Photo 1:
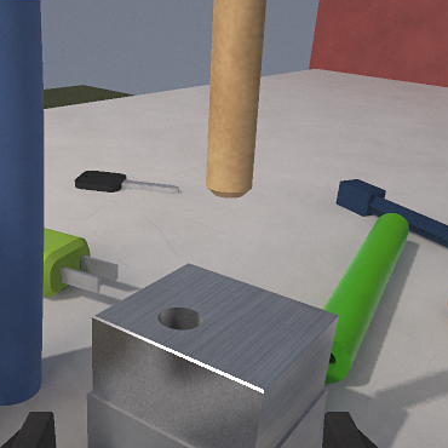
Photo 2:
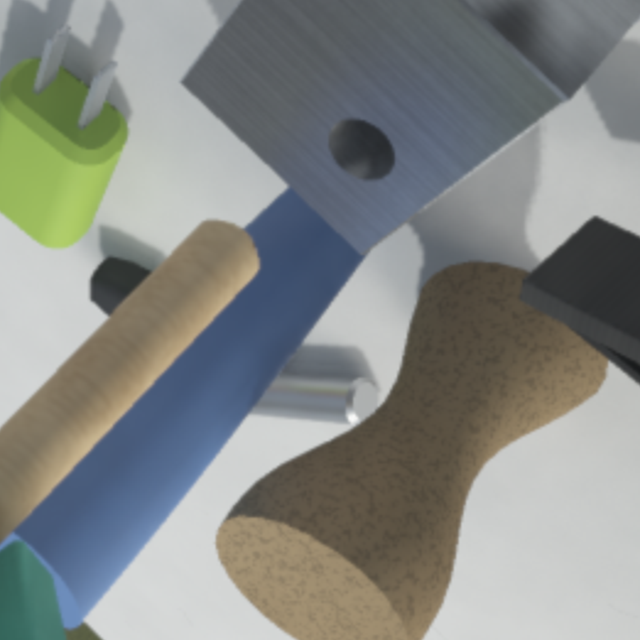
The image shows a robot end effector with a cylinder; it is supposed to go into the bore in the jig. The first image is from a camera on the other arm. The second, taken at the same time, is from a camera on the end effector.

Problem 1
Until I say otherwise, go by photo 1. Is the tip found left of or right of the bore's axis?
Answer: Right
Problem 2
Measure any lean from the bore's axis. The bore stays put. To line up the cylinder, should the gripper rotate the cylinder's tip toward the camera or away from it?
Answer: Rotate the tip 2° away from the camera.
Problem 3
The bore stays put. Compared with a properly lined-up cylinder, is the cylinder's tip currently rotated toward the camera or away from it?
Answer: The tip is rotated 2° toward the camera.
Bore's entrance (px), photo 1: (180, 318)
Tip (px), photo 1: (228, 193)
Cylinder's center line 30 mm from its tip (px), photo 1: (237, 39)
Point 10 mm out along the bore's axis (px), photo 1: (182, 280)
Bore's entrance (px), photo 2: (361, 150)
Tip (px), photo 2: (235, 241)
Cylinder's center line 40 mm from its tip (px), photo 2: (34, 449)
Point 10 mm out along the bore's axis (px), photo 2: (322, 192)
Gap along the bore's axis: 31 mm
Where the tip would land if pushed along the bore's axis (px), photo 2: (364, 101)
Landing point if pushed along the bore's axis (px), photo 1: (215, 320)
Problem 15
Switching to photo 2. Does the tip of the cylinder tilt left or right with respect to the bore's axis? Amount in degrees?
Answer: Right, 1 deg
